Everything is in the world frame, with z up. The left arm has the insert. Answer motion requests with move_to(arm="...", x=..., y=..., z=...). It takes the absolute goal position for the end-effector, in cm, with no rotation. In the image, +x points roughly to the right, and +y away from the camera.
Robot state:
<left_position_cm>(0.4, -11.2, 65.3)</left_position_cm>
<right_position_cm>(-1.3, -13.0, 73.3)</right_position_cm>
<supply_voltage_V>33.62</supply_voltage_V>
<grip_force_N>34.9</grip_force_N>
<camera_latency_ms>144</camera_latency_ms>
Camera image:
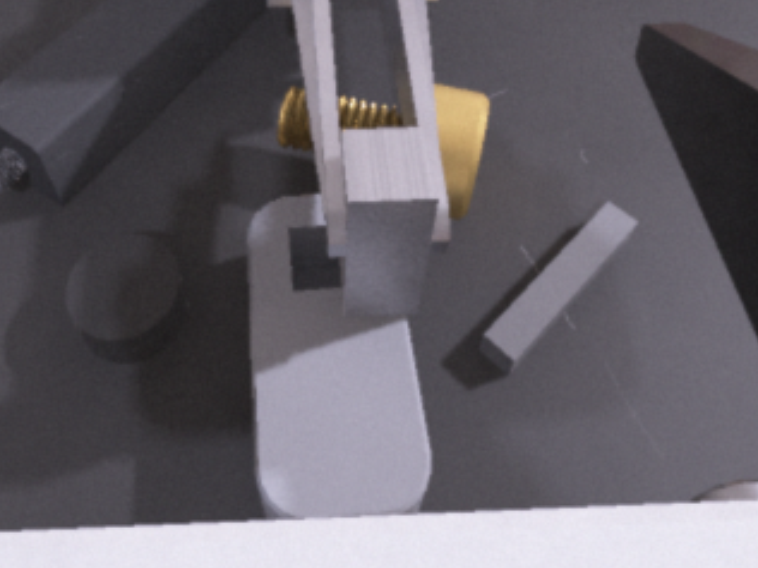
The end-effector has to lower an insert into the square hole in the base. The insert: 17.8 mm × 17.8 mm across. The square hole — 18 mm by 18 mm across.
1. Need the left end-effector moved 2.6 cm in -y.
move_to(arm="left", x=0.4, y=-13.8, z=65.3)
